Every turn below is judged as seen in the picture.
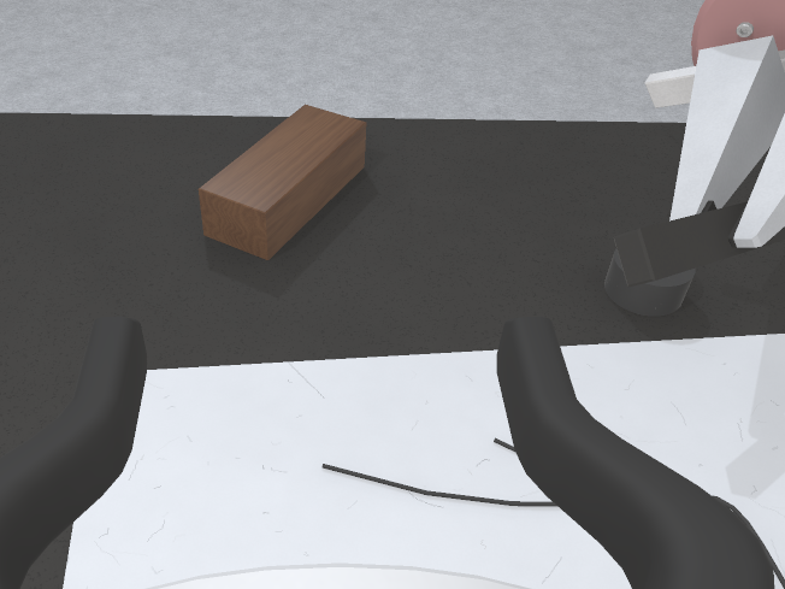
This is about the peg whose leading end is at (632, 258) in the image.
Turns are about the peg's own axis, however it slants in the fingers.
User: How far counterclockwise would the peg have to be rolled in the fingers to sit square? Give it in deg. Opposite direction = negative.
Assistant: -15.4
